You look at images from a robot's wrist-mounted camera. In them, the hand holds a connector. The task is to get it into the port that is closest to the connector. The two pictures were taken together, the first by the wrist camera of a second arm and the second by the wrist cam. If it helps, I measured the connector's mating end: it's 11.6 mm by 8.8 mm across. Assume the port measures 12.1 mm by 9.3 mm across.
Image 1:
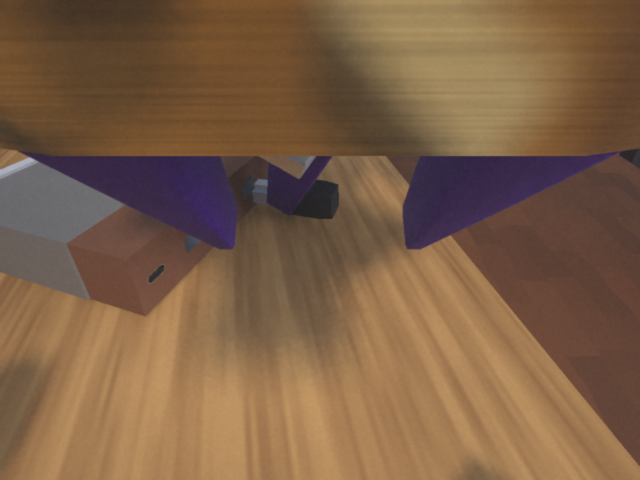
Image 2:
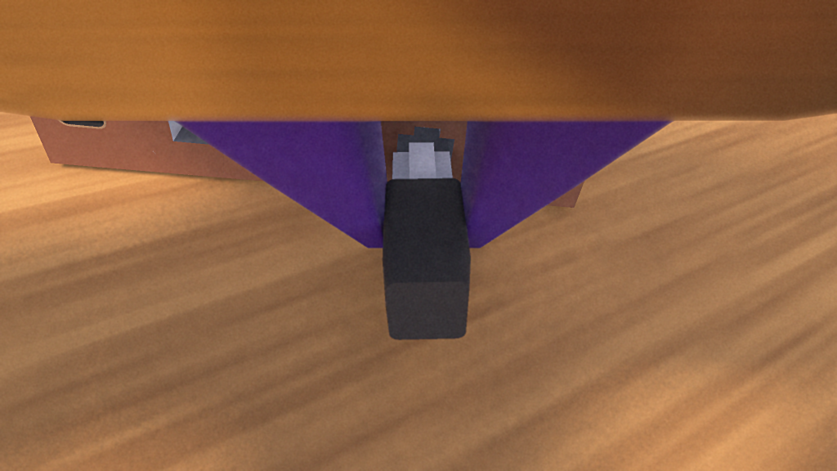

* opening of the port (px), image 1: x=249, y=187
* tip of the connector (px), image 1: x=257, y=190
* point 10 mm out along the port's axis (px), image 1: x=267, y=191
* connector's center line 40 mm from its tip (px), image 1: x=333, y=201
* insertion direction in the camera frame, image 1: [-0.94, -0.21, 0.27]
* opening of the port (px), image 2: x=424, y=150
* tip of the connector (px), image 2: x=421, y=164
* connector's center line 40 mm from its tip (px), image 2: x=427, y=308
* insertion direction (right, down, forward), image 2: [0.00, -0.68, 0.73]
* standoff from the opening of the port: 5.0 mm
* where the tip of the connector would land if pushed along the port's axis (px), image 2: x=421, y=151
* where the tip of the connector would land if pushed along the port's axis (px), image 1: x=248, y=189
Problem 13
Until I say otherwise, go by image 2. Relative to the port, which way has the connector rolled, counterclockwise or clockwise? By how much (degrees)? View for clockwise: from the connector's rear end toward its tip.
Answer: counterclockwise, 6.2°
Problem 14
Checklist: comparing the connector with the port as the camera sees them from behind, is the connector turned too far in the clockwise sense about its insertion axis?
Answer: No
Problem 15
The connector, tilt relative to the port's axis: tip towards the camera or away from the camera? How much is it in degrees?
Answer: away, 2.4°
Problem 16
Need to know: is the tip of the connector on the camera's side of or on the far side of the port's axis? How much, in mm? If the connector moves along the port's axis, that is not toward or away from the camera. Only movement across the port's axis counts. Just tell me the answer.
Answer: far side, 0.2 mm
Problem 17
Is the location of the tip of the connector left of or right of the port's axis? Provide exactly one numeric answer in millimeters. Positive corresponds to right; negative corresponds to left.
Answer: -0.7
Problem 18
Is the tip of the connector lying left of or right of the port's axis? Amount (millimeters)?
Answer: left, 0.7 mm
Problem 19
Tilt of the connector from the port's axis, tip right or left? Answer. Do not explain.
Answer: left
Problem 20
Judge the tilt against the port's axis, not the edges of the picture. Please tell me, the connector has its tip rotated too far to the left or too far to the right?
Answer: Too far to the left.
